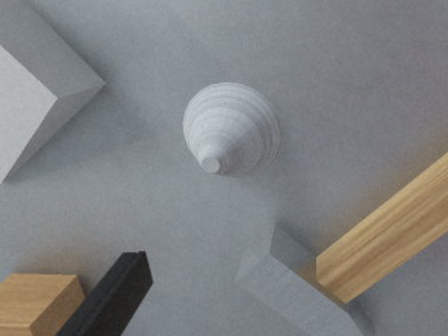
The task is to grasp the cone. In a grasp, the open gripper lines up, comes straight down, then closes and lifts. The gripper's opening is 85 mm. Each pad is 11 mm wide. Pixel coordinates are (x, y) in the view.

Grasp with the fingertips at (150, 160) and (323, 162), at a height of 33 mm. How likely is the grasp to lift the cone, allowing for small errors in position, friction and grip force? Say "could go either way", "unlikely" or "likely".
could go either way
